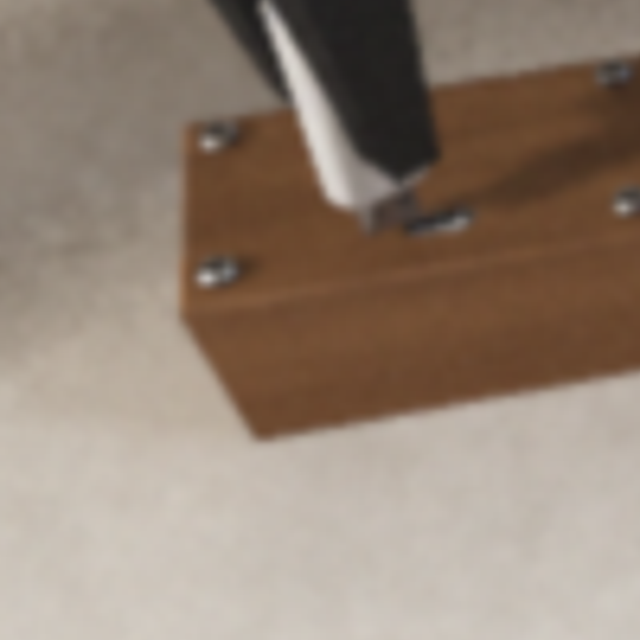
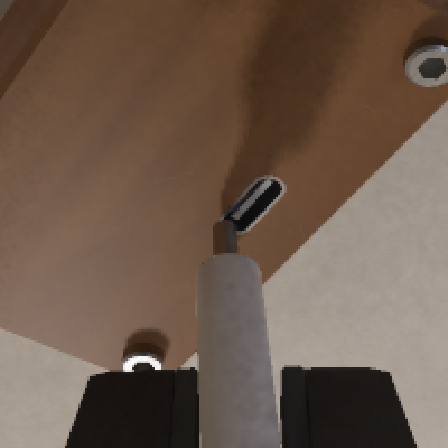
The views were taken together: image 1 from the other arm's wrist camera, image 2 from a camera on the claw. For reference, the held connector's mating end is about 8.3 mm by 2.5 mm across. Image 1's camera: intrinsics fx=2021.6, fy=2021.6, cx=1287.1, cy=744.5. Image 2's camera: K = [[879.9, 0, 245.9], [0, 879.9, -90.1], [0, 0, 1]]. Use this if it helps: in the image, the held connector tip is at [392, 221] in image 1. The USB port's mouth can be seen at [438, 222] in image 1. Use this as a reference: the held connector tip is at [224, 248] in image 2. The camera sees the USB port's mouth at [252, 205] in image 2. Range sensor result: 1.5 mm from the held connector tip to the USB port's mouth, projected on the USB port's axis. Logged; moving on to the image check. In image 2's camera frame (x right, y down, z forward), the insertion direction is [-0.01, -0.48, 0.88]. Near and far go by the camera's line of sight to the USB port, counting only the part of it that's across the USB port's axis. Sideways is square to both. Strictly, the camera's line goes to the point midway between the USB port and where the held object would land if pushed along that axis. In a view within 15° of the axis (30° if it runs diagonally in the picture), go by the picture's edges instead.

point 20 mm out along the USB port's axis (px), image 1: [385, 100]
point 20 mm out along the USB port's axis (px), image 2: [255, 387]
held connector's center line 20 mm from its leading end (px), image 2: [237, 424]
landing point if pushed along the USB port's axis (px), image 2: [224, 236]
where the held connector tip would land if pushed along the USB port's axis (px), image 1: [396, 230]
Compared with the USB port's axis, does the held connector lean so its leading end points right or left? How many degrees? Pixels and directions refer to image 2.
left, 4 deg
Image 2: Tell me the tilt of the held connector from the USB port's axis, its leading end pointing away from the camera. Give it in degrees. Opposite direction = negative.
+5
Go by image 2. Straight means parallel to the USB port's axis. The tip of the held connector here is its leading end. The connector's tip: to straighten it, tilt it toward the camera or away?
Toward, by 5°.
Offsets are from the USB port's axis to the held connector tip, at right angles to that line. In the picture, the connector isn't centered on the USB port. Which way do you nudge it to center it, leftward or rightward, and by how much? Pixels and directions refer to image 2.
Rightward, 2.9 mm
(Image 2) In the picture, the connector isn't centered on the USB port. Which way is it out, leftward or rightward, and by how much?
Leftward, 2.9 mm
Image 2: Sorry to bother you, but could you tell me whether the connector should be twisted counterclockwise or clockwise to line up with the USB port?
Clockwise
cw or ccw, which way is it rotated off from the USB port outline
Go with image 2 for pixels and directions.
ccw
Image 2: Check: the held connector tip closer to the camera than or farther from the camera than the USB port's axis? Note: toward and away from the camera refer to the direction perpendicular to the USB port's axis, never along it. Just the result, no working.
farther
